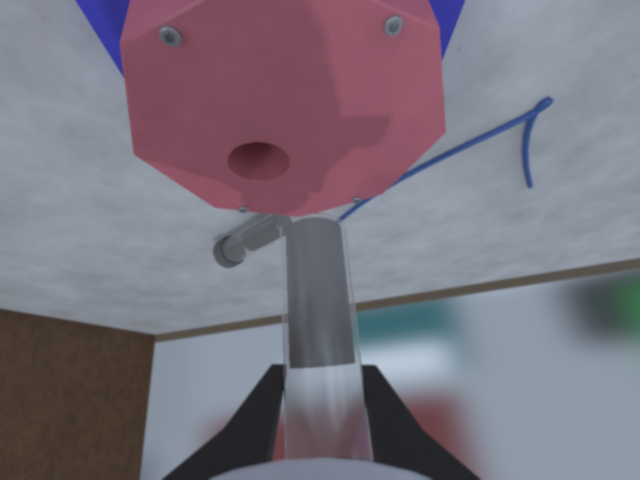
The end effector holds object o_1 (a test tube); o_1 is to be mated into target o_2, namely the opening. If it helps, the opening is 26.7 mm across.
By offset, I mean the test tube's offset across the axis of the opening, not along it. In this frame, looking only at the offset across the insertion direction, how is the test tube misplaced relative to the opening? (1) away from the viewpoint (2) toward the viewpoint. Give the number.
2
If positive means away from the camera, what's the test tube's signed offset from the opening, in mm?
-3 mm
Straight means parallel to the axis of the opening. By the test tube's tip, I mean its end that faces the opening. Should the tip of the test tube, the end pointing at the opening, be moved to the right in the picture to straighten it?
No
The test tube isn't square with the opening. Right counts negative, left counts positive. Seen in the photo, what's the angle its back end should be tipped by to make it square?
-2°
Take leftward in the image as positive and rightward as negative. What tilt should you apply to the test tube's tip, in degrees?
2°
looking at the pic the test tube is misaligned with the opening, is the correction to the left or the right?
to the left
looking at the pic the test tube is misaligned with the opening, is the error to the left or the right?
to the right
